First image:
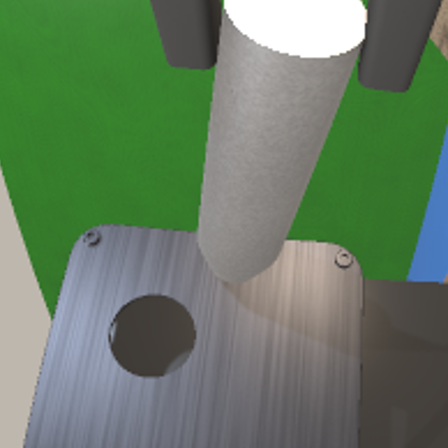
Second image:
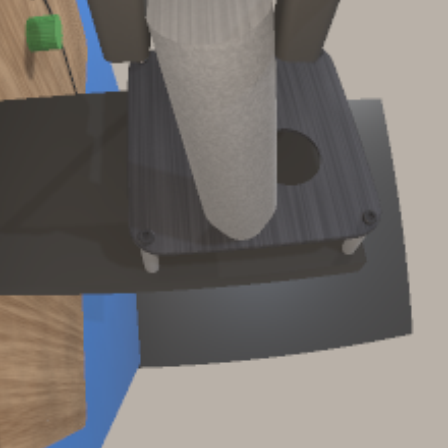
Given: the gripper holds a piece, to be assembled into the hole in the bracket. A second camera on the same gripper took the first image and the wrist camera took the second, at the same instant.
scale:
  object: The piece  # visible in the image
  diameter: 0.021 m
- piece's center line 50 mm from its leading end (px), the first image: (263, 144)
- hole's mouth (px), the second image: (287, 155)
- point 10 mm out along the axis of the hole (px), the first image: (144, 322)
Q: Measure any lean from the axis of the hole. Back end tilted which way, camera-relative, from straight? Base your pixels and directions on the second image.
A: Toward the camera.
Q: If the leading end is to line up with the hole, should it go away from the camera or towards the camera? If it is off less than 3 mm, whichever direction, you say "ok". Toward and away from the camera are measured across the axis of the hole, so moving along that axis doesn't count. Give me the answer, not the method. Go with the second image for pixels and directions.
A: away
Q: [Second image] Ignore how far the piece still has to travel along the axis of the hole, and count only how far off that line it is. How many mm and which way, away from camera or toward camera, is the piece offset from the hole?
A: 28 mm toward the camera.
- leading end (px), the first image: (234, 258)
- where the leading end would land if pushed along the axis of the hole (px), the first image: (235, 262)
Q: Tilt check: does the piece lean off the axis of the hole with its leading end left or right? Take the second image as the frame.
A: right
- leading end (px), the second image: (242, 218)
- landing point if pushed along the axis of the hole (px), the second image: (241, 221)
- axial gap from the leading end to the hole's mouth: 2 mm
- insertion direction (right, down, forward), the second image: [0.01, 0.58, 0.82]
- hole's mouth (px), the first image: (151, 335)
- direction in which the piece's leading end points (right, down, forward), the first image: [-0.14, 0.56, 0.81]
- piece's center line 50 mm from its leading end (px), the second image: (227, 119)
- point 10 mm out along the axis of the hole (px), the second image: (293, 138)
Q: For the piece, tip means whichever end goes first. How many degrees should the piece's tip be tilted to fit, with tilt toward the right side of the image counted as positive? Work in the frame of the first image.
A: 8.2°
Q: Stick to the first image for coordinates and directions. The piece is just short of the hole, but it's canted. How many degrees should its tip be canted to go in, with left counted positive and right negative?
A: -8.2°
